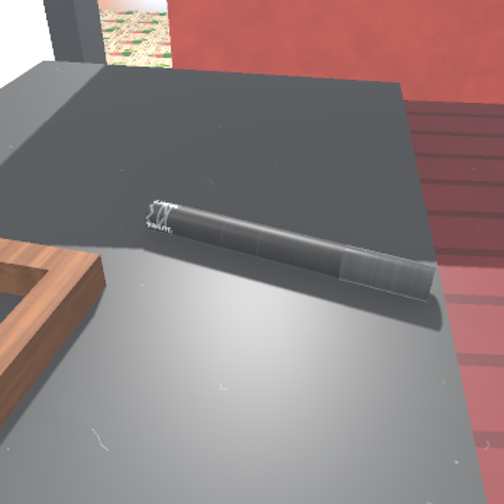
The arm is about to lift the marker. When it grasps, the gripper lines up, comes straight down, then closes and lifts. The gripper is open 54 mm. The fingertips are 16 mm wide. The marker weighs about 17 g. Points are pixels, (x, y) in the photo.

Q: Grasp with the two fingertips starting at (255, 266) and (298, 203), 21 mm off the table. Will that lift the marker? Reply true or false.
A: false
